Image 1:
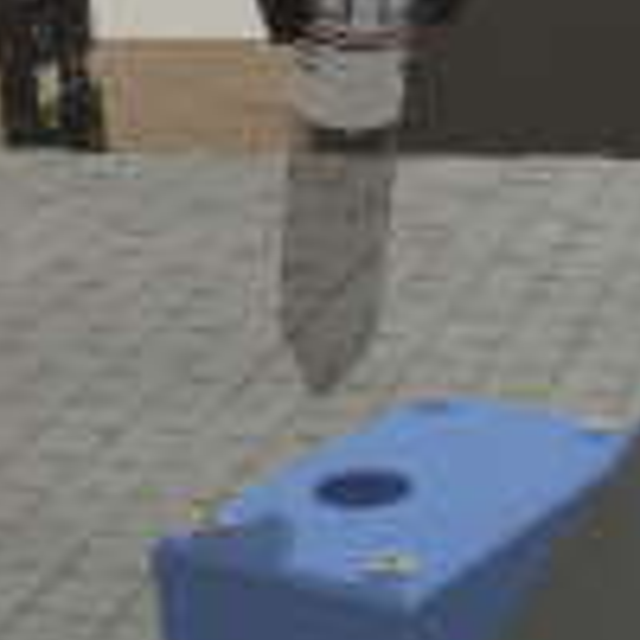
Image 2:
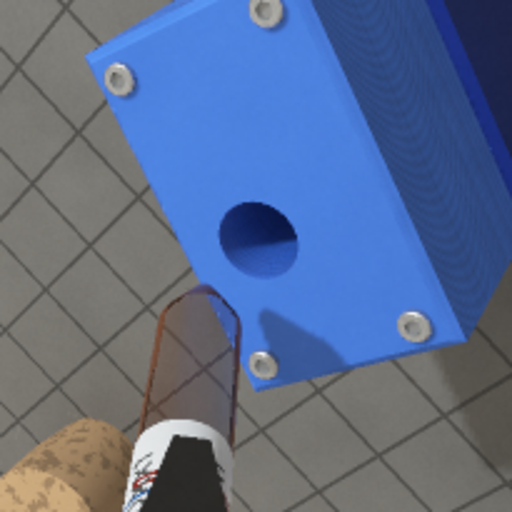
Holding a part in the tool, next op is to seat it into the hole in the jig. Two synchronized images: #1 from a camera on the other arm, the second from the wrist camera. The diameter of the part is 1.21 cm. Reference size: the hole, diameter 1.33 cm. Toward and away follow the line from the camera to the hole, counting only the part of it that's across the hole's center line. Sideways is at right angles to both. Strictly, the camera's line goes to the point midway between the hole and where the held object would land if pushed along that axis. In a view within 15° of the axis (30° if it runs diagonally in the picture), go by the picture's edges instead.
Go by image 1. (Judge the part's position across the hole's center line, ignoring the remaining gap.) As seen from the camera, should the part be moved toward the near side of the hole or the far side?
near

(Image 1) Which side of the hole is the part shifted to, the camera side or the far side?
The far side, 2 mm.

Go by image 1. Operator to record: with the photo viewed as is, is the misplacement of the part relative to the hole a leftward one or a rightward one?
Leftward

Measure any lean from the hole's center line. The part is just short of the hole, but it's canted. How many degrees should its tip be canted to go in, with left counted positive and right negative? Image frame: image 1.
-7°

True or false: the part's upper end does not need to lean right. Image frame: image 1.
true

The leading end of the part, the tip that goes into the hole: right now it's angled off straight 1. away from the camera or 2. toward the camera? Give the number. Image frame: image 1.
1
